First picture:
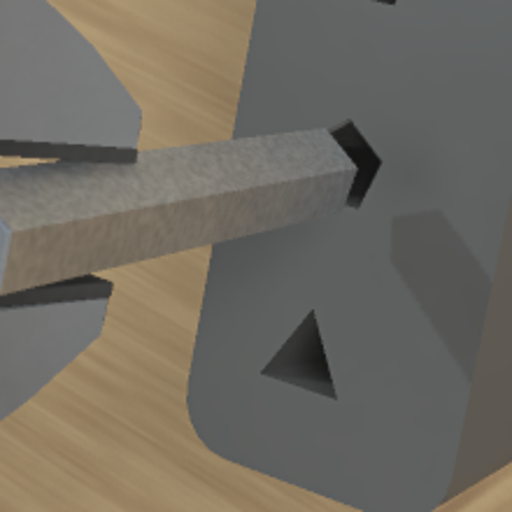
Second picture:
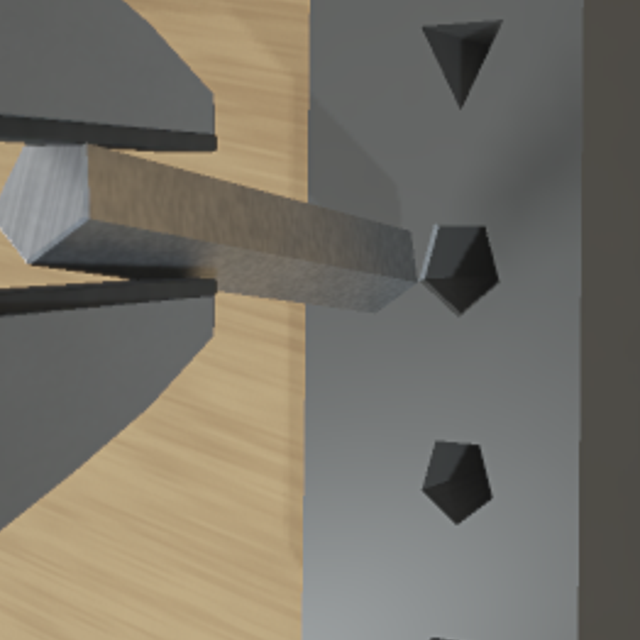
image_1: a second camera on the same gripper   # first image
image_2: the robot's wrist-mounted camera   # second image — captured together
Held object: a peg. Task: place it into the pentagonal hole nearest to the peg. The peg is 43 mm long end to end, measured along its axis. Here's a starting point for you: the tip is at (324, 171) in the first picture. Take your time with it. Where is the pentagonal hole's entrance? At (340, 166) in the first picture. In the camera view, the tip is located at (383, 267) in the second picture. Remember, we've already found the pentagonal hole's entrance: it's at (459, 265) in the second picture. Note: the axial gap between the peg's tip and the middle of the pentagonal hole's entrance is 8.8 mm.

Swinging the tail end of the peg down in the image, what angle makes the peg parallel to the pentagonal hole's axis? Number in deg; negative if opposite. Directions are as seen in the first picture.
-10

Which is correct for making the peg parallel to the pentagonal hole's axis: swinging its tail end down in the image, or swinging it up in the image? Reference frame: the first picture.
up

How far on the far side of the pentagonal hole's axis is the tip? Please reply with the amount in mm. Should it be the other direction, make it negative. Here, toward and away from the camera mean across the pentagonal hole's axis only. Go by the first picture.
-4.4

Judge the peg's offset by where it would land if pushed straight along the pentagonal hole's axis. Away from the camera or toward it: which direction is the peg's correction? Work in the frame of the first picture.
Away from the camera.

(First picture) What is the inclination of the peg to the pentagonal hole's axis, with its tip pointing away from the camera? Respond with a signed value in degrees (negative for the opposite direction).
-6

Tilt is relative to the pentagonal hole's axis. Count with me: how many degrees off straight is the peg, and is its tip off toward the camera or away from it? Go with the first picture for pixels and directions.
6 degrees, toward the camera.

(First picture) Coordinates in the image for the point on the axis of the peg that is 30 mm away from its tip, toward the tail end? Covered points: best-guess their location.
(104, 211)

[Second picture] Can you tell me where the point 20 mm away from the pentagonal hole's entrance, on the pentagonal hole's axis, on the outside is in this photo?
(339, 271)

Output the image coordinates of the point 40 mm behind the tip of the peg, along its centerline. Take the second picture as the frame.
(70, 202)

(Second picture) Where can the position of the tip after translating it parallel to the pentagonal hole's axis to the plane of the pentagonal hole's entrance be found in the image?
(433, 265)

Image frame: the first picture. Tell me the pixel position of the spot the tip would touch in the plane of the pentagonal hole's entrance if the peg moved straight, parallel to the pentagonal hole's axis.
(366, 173)
